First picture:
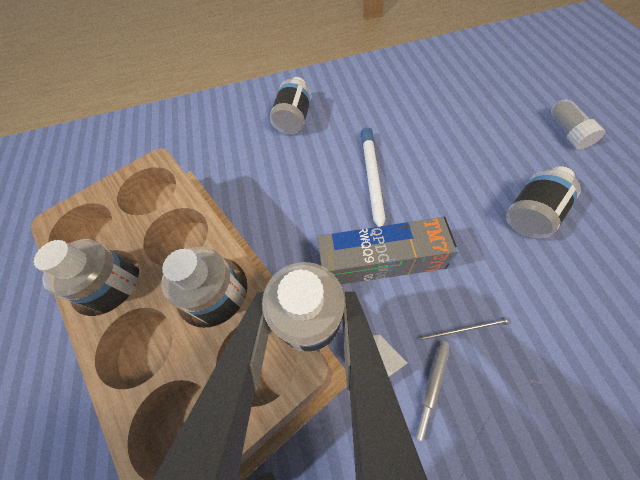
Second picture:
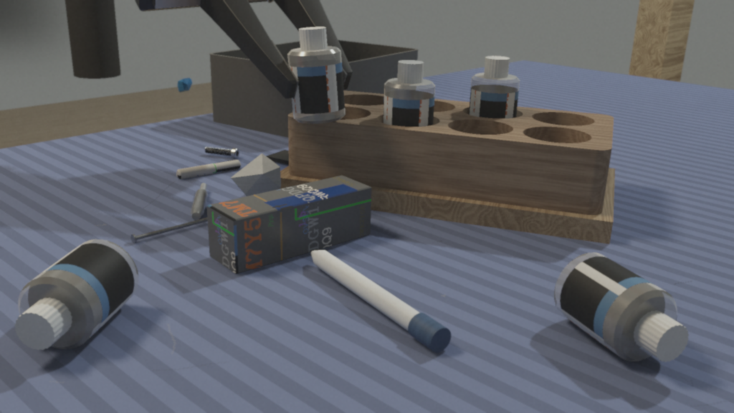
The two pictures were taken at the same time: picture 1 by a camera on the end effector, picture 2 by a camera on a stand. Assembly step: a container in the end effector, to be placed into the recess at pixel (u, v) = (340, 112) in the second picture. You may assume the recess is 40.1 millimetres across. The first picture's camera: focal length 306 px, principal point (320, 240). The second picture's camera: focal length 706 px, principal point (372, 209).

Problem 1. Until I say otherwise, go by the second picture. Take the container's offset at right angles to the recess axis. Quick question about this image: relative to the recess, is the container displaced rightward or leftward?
It's displaced leftward.
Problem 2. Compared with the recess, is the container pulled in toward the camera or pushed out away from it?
Pulled in
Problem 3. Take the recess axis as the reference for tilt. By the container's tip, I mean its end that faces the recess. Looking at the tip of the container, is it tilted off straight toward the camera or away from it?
Toward
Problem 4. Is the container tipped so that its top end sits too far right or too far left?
left
